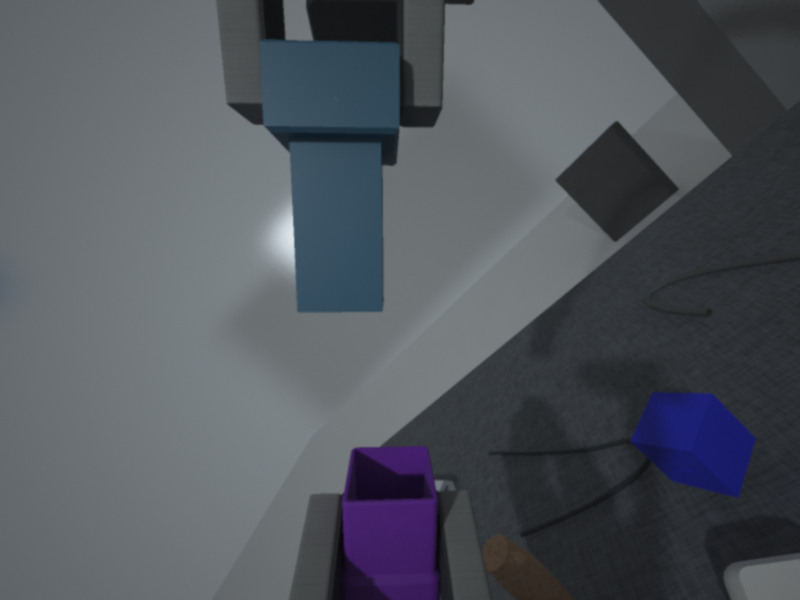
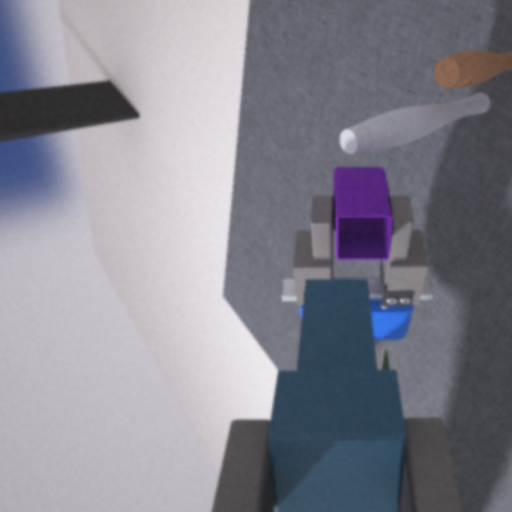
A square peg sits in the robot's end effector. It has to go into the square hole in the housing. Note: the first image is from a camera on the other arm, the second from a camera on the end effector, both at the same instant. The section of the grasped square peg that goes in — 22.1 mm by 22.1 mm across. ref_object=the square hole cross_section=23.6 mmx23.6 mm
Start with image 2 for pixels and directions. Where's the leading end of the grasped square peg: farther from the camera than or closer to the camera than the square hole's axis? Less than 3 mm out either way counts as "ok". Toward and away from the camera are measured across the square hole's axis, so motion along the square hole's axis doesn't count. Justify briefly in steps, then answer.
Image 2: leading end at [336, 303], square hole at [363, 238]
Image 1: leading end at [345, 306], square hole at [390, 471]
Let g be the gap along the axis, d the offset away from image 2's camera, and s the offset to the right in image 2
s ≈ -12.4 mm
In image 2 it looks 22.6 mm out along the axis: 0.58 g + 0.81 d + 0.04 s = 22.6
In image 1 it looks 44.0 mm out along the axis: 0.8 g - 0.6 d + 0.03 s = 44.0
Solving: g = 50.0 mm, d = -7.3 mm
Final answer: closer
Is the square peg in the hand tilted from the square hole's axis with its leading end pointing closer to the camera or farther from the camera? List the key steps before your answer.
If it were straight, the square peg would be seen about 44° from end-on
It's seen about 40° from end-on
Its tail end leans 44 - 40 = 4° closer to the camera, so its leading end points farther from the camera
Final answer: farther
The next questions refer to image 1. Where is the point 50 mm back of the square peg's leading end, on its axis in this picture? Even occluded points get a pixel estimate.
[340, 122]
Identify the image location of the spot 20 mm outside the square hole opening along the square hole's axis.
[389, 410]
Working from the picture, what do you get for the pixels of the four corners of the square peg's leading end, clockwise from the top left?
[297, 312], [315, 301], [383, 301], [382, 312]
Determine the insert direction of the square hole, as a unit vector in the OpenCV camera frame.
[0.00, 0.98, 0.21]
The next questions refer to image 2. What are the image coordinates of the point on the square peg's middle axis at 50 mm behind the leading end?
[337, 434]
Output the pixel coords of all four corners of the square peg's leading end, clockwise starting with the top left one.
[305, 279], [367, 278], [366, 327], [307, 327]
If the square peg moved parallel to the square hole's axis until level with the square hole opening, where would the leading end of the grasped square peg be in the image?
[336, 226]
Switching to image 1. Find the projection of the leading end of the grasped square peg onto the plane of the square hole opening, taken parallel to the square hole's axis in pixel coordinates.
[350, 458]
